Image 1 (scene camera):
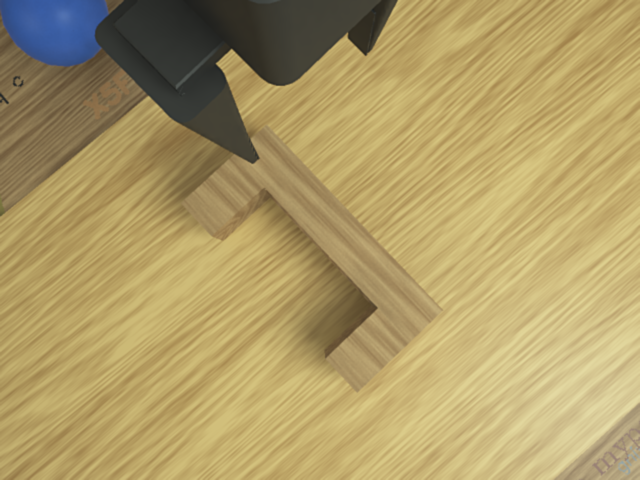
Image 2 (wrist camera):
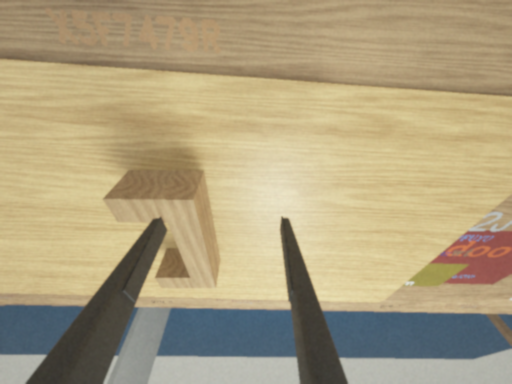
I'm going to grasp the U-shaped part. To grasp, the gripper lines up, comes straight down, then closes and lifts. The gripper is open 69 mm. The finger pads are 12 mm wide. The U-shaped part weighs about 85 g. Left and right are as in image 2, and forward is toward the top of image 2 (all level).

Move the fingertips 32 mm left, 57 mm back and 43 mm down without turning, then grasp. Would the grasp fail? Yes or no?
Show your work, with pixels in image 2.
Open fingertips: [165, 229] and [237, 228]
Their height above the table: 4 mm
Way in: clear.
The fingers overlap it by 29 mm from their tips.
Width at the pads: 21 mm
Once gripped, the pads press on it head-on.
Weight: about 85 g
Center of mass: [187, 238], 10 mm horizontally from the middle of where it's gripped
The pads can hold that.
Answer: No

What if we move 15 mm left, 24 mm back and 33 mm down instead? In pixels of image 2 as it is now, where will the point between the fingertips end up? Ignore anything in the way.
[213, 212]

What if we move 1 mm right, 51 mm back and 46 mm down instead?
[235, 221]

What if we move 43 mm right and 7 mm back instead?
[292, 230]

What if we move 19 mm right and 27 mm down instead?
[255, 193]

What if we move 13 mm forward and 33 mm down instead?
[226, 174]

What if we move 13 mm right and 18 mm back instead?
[245, 241]

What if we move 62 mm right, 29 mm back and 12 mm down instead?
[313, 237]
